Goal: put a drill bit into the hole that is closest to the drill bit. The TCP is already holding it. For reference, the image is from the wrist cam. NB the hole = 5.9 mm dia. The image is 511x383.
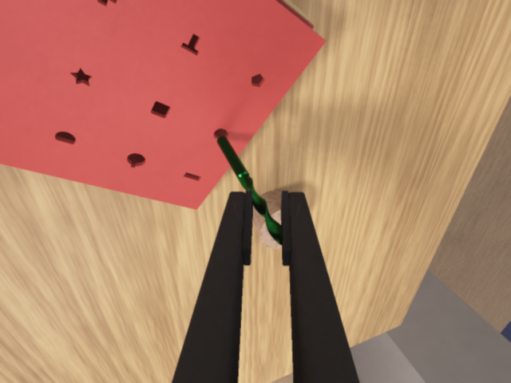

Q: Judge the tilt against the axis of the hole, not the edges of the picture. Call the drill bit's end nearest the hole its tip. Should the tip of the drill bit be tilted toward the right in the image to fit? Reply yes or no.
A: yes
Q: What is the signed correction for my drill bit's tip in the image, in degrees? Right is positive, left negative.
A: 13.9°
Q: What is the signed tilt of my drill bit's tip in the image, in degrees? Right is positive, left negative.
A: -13.9°
